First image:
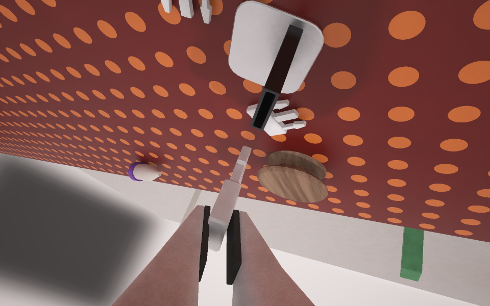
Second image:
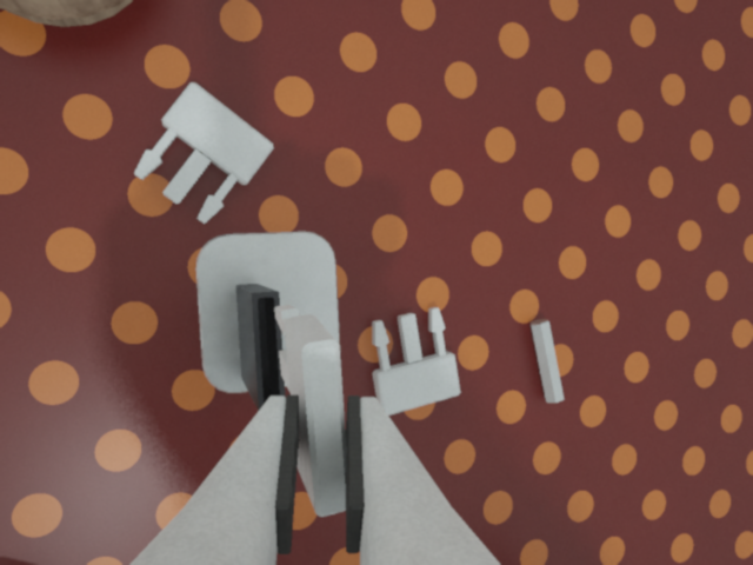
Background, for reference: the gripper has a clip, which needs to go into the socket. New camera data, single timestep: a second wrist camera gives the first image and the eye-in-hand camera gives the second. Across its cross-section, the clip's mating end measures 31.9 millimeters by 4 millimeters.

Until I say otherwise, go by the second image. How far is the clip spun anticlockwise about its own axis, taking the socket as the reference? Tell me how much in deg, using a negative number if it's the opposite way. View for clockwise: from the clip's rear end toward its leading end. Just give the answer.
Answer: 4

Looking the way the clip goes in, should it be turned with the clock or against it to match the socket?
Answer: With it
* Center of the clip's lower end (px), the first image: (242, 164)
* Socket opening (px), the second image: (269, 352)

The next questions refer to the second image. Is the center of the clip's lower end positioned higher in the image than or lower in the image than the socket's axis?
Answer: Higher
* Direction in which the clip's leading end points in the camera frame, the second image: [-0.34, -0.22, 0.91]

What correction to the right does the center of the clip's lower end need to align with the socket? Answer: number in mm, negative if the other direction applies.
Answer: 0.1
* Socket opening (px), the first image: (263, 111)
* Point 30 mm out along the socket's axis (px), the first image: (244, 160)
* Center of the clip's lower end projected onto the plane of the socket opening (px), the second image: (268, 342)
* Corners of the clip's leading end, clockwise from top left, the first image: (243, 145), (251, 148), (242, 180), (234, 177)
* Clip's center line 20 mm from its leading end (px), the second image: (306, 393)
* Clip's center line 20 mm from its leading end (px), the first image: (229, 199)

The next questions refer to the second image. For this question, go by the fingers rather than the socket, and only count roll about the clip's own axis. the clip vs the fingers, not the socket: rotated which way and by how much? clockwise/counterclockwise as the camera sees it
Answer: counterclockwise, 6°
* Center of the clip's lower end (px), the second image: (287, 360)
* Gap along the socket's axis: 31.0 mm

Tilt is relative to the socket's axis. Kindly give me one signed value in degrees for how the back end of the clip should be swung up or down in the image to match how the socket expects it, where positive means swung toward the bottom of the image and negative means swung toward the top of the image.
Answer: -10°
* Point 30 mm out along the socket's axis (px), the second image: (287, 371)
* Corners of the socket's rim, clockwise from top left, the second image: (257, 297), (274, 296), (280, 404), (263, 407)
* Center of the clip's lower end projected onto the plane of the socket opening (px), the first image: (261, 114)
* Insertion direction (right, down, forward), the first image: [0.33, -0.84, 0.44]

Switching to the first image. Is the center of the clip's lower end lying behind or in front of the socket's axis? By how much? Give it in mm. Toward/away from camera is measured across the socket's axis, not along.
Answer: 2.9 mm behind

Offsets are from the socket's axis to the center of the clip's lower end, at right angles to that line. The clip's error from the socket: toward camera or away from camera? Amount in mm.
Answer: Away from camera, 2.9 mm.

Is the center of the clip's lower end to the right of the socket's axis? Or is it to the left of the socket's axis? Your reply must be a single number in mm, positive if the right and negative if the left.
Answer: -0.1
